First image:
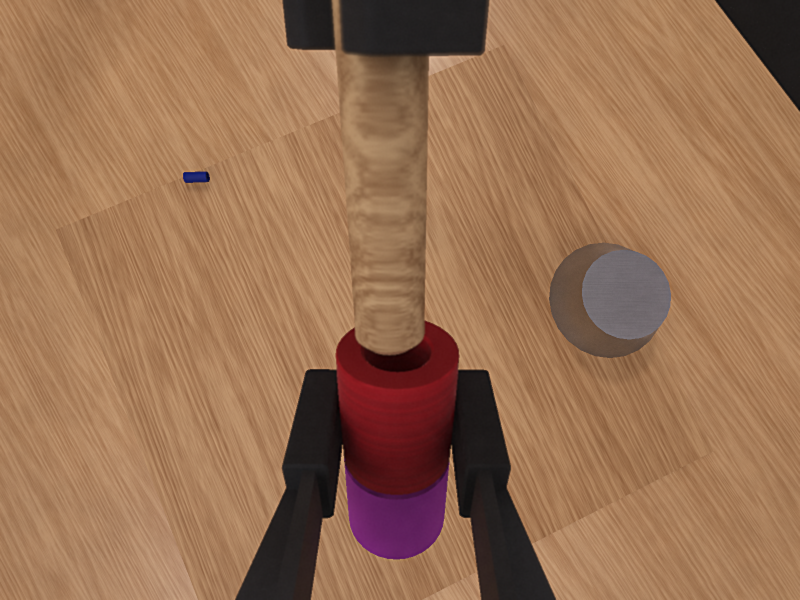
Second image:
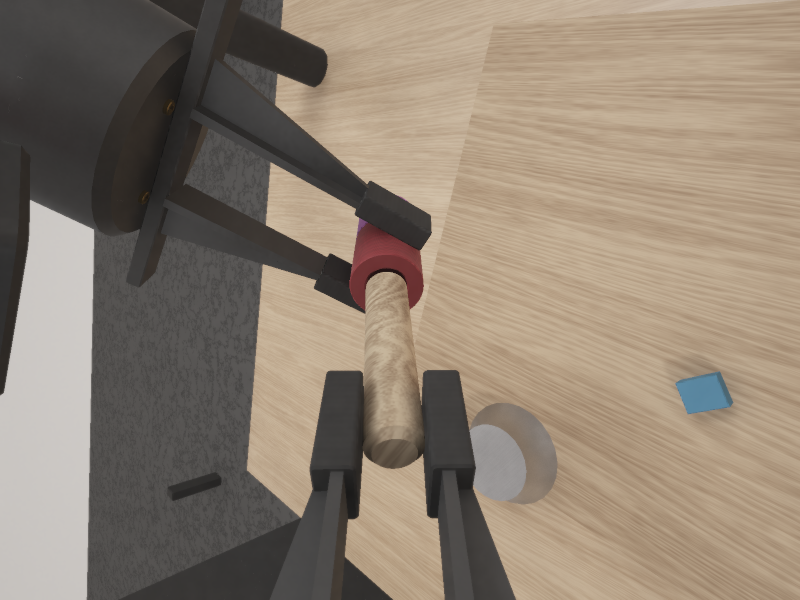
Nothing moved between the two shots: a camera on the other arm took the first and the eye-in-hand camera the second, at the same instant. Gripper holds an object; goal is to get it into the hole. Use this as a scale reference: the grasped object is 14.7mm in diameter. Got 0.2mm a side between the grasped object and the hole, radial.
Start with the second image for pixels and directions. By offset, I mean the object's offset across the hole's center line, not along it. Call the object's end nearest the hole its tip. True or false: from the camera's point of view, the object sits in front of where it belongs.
True

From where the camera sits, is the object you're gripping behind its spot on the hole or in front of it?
In front

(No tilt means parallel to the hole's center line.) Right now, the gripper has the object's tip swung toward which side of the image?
Left

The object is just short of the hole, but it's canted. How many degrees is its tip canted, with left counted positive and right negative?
+2°

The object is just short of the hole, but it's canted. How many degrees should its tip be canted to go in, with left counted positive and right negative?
-2°
